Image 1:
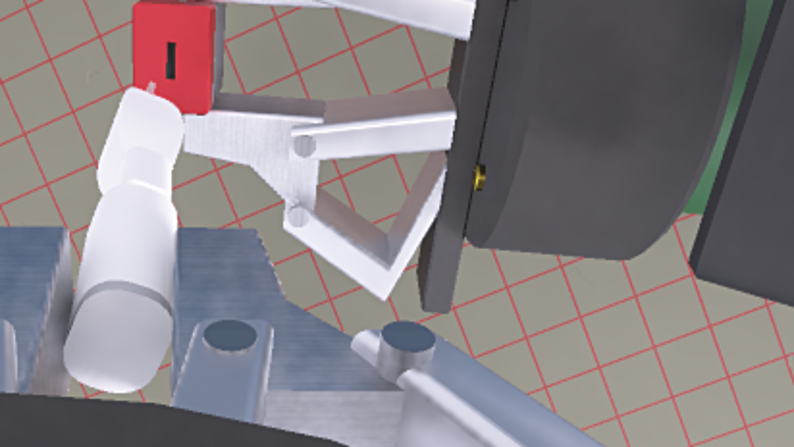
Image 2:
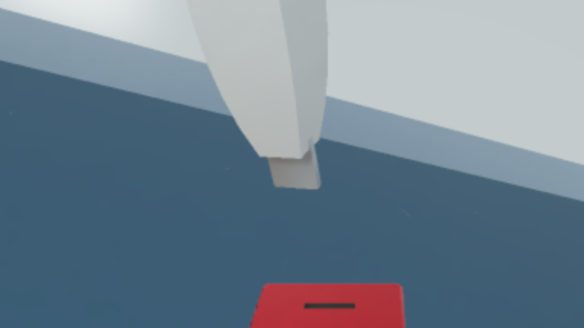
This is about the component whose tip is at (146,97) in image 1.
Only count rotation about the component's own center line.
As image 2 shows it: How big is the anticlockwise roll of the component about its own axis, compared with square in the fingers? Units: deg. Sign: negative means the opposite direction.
-21.2

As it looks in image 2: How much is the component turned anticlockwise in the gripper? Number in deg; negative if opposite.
-21.2

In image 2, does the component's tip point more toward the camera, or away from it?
Away

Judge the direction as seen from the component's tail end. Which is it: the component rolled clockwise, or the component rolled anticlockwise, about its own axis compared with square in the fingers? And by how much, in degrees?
Clockwise, 21.2°

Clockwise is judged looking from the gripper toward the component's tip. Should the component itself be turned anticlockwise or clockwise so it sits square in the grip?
Anticlockwise
